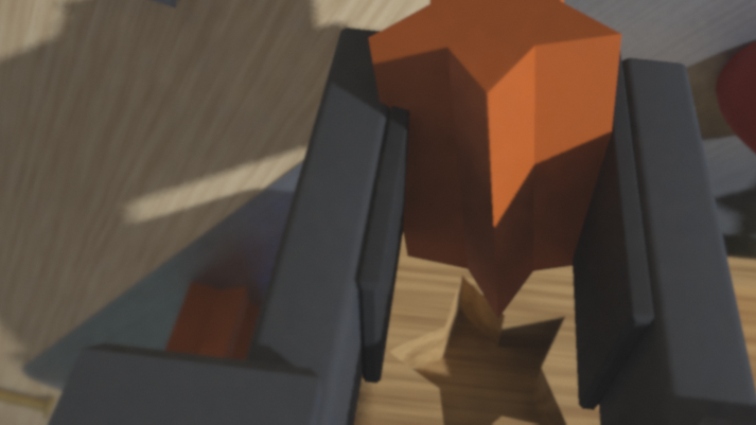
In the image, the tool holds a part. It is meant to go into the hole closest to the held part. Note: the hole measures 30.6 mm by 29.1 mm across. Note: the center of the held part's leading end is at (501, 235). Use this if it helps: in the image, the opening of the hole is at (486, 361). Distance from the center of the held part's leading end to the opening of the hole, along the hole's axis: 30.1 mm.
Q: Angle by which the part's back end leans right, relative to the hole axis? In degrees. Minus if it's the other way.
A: -8

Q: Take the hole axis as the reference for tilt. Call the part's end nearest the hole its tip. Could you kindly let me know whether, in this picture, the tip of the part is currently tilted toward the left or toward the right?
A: The tip is tilted toward the right.

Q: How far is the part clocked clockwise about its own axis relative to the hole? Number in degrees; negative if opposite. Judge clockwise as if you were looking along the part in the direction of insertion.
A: -18

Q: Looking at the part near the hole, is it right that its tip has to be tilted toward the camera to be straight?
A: No

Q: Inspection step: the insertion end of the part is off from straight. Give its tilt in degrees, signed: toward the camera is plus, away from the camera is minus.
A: 4°

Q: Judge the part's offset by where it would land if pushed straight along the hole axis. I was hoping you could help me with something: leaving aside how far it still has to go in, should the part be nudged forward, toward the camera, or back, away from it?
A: forward

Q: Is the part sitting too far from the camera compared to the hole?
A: Yes
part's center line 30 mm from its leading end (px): (494, 49)
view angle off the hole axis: 25°
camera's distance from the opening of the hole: 11.8 cm
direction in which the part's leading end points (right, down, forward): [0.09, 0.76, 0.65]
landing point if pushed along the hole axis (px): (483, 338)
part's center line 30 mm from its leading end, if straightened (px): (532, 68)
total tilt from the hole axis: 9°
